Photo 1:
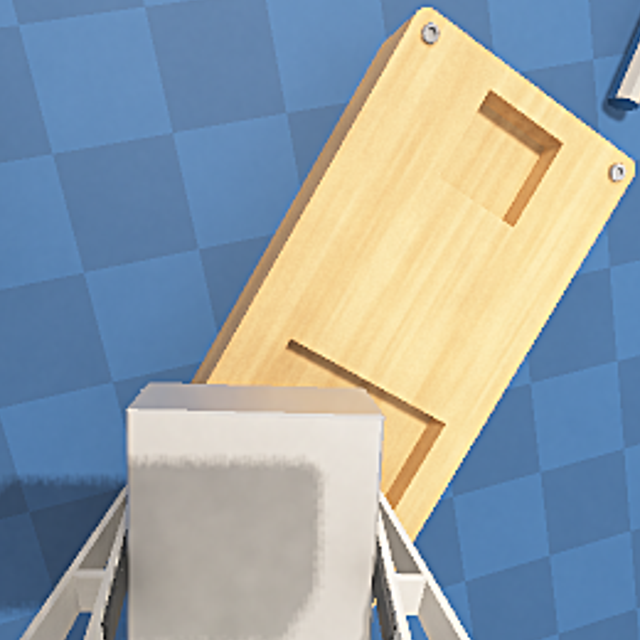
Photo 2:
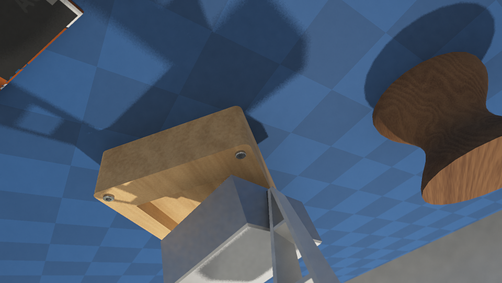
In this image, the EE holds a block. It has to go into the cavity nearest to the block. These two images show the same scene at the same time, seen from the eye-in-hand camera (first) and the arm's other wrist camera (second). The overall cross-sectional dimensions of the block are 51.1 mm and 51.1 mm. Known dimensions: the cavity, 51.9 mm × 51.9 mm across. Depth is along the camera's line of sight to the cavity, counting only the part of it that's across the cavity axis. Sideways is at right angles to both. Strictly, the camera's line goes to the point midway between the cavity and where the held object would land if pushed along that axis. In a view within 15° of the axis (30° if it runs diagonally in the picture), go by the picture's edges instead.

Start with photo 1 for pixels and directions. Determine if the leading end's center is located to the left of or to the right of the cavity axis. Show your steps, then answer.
Leading end at (254,486), cavity at (323,464)
Gap along the axis ≈ 13.8 mm
Pushed straight in, it lands at (248,463)
Its miss has a component of 69.2 px to the left
Scale that way ≈ 3.7 px/mm
Offset = 69.2 / 3.7 = 18.7 mm
Final answer: Left
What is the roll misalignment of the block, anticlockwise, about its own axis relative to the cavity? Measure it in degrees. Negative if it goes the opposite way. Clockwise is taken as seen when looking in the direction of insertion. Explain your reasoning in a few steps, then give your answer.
Across its leading end, its midline runs from (152,484) to (355,488)
Matched to the cavity, that would run from (164,438) to (341,533)
So it's rolled about 28° anticlockwise
Final answer: 28
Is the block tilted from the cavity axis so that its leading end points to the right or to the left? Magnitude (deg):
6° right
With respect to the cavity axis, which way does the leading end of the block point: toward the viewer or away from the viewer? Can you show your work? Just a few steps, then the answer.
Leading end at (254,486)
20 mm back along its center line: (253,526)
If it were straight, that would be at (266,529)
The difference has a component of 7.7 px toward the viewer
At about 4.33 px/mm, that's 7.7 / 4.33 = 1.8 mm
Its back end leans asin(1.8 / 20) = 5° that way, so its leading end points away from the viewer
Final answer: Away
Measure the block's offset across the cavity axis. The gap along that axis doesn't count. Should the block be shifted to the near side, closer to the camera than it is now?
No
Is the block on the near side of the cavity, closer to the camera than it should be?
Yes
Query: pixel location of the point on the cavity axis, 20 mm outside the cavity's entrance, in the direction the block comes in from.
(344,497)
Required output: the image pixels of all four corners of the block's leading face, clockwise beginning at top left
(153,385), (360,390), (350,582), (151,580)
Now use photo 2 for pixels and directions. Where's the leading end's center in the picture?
(234,219)
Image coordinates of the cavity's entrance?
(204,212)
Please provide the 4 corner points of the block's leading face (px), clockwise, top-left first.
(162,238), (231,174), (299,201), (237,249)
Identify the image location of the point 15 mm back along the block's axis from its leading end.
(242,247)
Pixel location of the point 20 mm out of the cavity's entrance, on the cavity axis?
(207,247)
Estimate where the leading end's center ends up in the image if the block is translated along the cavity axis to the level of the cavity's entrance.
(230,194)
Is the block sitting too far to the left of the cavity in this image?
No
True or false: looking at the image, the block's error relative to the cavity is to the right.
True
